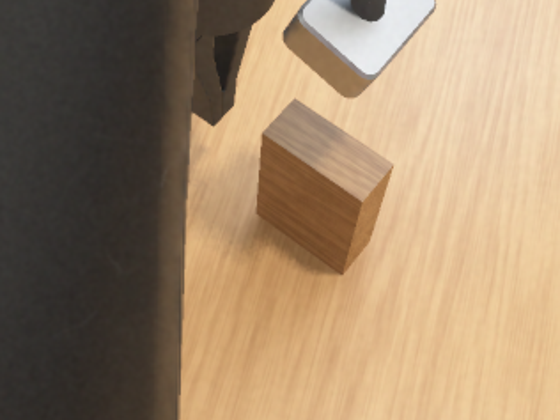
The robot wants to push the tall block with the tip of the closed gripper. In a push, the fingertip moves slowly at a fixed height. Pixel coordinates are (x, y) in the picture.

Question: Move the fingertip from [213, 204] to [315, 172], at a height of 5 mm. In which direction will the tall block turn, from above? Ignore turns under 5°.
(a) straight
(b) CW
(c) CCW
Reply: b

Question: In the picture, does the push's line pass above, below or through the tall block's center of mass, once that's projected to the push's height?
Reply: Above it

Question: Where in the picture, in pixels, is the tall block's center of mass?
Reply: [319, 191]

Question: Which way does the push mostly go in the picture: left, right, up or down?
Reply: right
